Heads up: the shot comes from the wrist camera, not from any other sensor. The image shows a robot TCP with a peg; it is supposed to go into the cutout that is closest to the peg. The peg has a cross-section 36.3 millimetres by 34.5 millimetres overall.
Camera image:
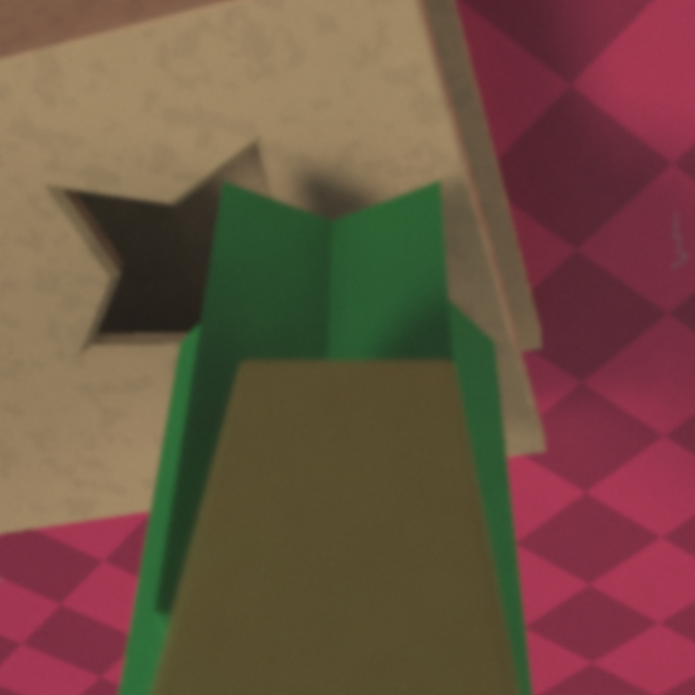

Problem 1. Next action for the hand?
Swing the peg's tail end 3.1° left and 4.0° away from the camera, pivoting on its tip. Roll it 16.2° counterclockwise, as seen from its tail end. Move the peg 14.4 mm left and 9.3 mm away from the camera. Then guide it straight in.
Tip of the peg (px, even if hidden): [336, 294]
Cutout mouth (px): [211, 285]
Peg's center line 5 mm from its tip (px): [335, 321]
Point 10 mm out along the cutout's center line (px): [198, 340]
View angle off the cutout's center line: 40.6°
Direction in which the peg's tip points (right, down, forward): [-0.01, -0.70, 0.71]
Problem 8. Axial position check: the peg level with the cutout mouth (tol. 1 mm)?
No
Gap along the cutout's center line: 8.2 mm
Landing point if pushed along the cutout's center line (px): [342, 249]
